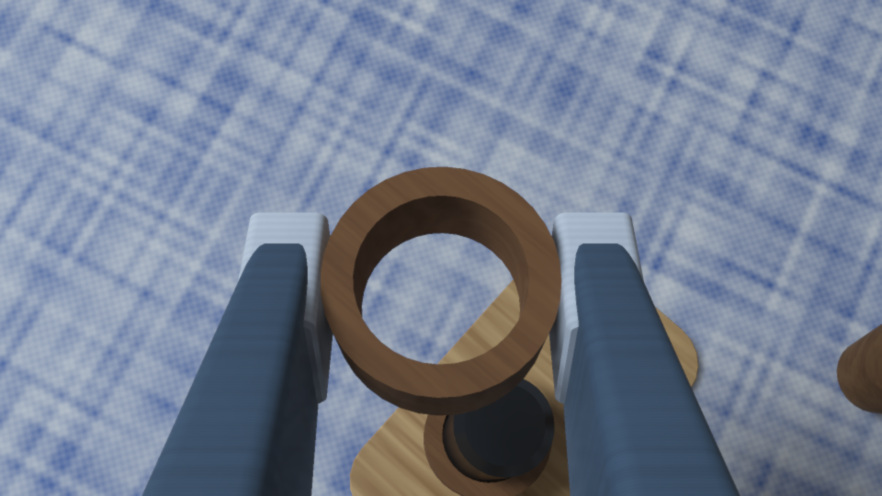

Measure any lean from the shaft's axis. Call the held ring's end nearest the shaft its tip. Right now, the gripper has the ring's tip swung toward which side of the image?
Right

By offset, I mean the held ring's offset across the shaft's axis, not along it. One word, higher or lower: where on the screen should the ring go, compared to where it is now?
lower

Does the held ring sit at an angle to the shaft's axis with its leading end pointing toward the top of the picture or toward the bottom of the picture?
Down

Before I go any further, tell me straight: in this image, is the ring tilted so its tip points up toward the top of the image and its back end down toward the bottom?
No

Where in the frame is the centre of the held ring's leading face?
(440, 307)

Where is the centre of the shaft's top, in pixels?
(505, 424)

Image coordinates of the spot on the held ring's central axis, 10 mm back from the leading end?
(440, 285)

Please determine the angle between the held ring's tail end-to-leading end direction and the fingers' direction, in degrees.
66 degrees

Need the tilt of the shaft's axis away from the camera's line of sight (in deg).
7 degrees

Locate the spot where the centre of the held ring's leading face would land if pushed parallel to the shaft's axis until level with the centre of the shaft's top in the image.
(427, 364)

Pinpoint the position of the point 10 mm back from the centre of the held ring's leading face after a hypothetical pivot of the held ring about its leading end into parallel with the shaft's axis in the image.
(444, 291)

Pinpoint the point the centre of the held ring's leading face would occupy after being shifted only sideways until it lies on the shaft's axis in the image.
(553, 394)
